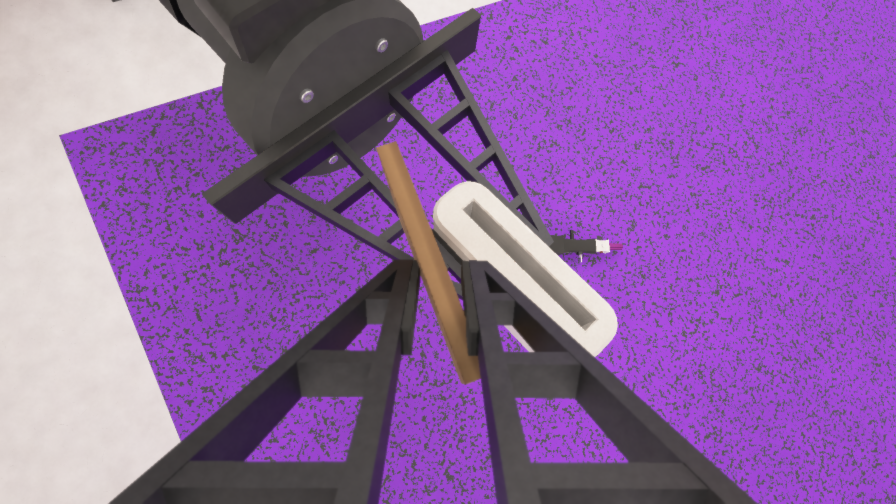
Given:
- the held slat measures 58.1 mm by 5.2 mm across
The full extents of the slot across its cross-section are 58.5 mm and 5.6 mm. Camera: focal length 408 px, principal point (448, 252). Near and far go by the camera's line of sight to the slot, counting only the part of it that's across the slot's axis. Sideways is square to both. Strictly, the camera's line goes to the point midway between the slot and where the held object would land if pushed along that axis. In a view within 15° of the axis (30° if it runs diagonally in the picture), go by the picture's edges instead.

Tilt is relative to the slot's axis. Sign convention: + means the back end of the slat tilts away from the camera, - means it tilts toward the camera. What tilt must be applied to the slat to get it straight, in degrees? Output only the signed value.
+2
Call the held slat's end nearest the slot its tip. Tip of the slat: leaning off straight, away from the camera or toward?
Away
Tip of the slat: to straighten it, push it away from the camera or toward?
Toward
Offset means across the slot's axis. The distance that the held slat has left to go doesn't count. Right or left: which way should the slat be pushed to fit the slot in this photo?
It should be pushed to the right.
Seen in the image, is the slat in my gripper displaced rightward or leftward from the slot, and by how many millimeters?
Leftward, 24.8 mm
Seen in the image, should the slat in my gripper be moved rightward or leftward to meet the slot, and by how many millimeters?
Rightward, 24.8 mm
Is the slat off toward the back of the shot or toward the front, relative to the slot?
Toward the front
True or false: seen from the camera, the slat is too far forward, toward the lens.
True
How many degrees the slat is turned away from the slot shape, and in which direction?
22° clockwise
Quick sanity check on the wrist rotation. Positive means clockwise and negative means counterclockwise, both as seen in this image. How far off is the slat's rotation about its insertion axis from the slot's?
22°
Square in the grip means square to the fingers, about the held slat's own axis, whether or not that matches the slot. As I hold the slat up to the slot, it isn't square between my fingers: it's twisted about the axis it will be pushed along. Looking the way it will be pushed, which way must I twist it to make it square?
Clockwise
